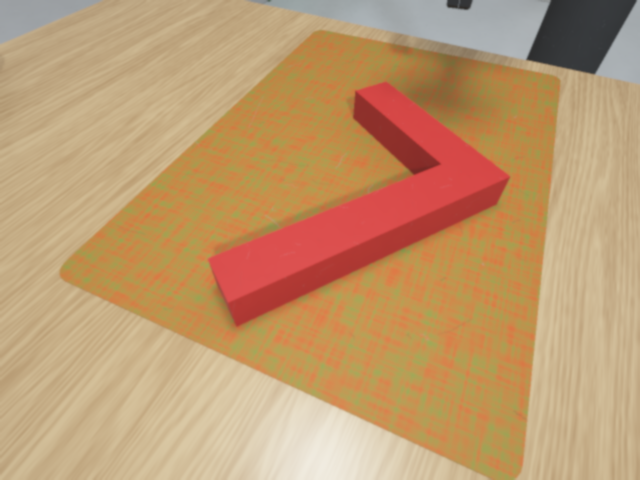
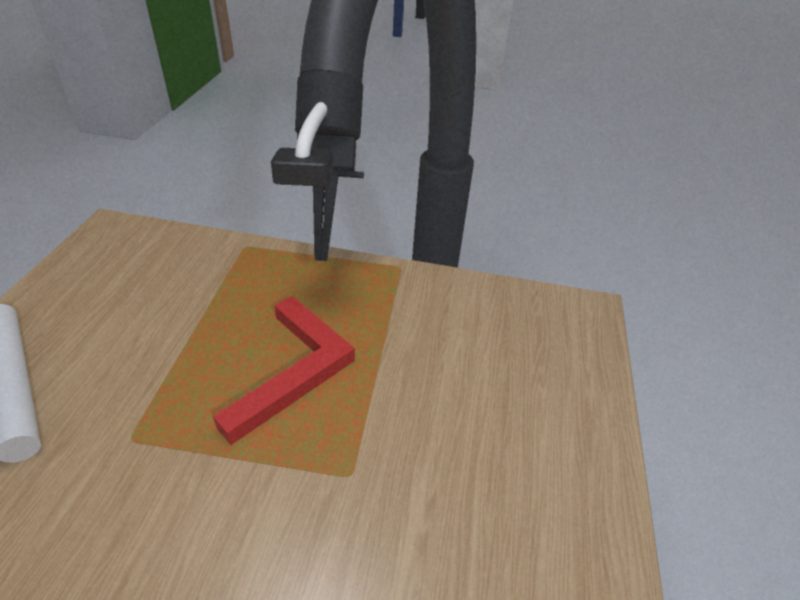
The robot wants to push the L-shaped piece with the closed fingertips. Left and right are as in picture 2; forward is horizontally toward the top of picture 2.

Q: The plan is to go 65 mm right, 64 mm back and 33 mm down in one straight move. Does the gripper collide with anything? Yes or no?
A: No
